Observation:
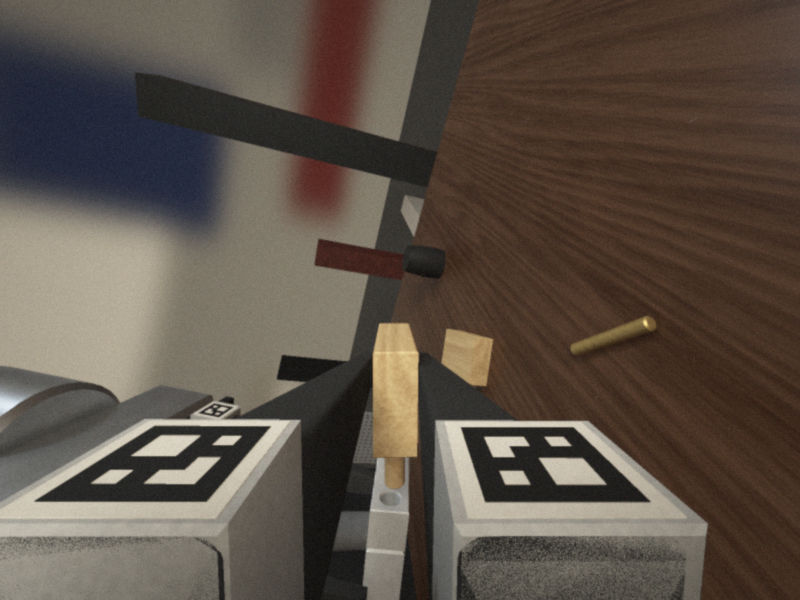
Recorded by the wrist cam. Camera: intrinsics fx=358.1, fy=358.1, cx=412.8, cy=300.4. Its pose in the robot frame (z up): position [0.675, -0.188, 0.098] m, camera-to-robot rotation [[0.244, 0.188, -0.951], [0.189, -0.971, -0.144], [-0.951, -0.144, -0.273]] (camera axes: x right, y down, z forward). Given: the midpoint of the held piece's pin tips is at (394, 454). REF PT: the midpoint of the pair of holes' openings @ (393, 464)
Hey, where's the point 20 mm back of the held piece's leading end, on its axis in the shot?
(394, 402)
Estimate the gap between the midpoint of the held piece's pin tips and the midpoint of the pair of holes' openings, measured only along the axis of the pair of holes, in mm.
7.6 mm
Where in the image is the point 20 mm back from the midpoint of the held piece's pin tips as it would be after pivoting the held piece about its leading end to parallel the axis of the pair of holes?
(399, 404)
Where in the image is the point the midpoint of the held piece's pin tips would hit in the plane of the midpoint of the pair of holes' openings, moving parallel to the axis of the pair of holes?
(392, 473)
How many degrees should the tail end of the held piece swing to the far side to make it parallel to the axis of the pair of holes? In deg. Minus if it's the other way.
-4.2
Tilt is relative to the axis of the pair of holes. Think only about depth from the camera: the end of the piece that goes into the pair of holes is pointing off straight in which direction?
Toward the camera
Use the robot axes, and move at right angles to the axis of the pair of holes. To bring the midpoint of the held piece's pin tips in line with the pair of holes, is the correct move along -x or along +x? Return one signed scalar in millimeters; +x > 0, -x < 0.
-5.1
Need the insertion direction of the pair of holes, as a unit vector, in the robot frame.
[0.00, -1.00, -0.09]
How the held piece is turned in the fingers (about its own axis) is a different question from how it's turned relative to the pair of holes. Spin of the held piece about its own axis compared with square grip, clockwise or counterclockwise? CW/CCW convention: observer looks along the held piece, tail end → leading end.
counterclockwise
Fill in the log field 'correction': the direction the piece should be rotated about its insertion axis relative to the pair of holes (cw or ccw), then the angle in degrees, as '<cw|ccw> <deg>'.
cw 2.7
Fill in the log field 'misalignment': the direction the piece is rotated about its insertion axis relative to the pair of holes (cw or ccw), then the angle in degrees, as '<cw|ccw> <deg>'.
ccw 2.7
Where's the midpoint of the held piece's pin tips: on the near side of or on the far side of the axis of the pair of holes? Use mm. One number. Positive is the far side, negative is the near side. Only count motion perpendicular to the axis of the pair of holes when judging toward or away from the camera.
-5.3
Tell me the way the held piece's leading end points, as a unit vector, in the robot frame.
[0.10, -0.98, -0.16]
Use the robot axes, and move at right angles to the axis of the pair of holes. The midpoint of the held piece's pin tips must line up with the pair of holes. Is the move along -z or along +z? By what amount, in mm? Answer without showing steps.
-z, 1.3 mm
